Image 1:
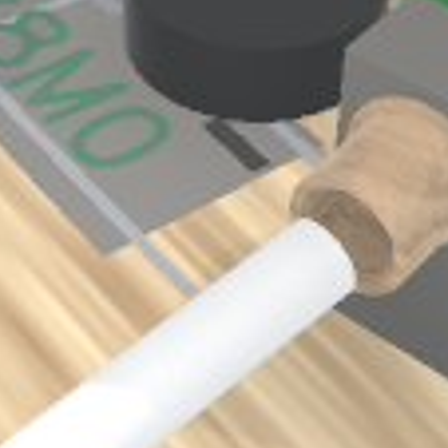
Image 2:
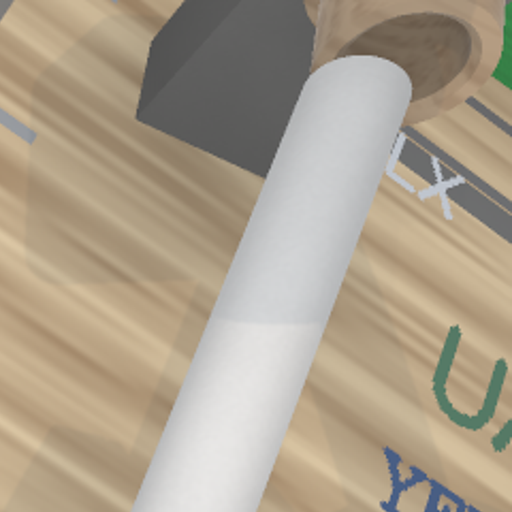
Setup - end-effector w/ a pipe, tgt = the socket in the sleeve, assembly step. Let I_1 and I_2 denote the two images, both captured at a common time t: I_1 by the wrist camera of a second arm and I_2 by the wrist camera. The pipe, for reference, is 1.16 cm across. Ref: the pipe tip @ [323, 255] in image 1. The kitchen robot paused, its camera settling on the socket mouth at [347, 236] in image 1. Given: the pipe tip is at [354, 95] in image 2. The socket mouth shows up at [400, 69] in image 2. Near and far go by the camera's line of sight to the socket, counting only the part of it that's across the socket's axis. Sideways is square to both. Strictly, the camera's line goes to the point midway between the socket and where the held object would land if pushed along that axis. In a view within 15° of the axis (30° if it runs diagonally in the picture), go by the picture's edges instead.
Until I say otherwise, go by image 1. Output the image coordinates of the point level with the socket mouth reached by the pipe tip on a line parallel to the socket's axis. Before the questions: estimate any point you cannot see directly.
[331, 249]

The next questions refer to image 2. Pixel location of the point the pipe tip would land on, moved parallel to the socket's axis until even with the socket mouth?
[355, 85]

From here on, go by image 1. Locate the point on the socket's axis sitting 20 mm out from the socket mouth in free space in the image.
[250, 326]

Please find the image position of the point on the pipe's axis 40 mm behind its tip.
[87, 439]

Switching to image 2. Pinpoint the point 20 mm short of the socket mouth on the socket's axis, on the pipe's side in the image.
[387, 210]

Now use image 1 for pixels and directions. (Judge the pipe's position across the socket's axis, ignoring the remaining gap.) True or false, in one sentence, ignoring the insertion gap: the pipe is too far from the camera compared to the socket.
True, it is too far from the camera.

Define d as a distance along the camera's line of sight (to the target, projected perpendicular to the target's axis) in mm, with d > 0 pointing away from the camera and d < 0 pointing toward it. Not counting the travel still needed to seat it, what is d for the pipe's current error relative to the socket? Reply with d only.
5

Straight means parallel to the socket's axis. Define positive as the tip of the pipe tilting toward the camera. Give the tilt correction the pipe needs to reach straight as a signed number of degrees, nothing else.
-10

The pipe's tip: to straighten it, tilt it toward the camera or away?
Away, by 10°.

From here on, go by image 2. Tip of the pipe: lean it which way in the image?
Left
